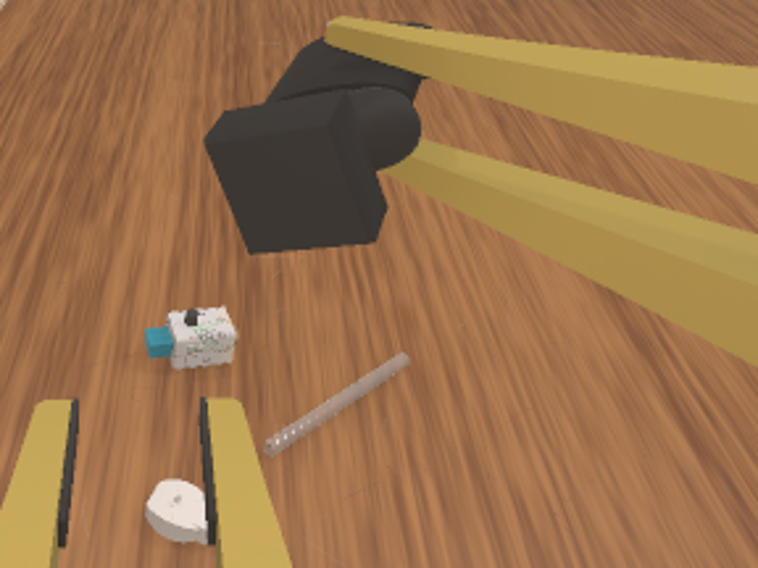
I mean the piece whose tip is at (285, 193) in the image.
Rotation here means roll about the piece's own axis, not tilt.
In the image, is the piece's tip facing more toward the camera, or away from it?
toward
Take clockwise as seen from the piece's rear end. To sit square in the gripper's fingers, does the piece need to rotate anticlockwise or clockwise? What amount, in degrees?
anticlockwise, 27°
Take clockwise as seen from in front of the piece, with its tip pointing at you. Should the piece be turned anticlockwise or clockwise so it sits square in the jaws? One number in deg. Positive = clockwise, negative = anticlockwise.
27
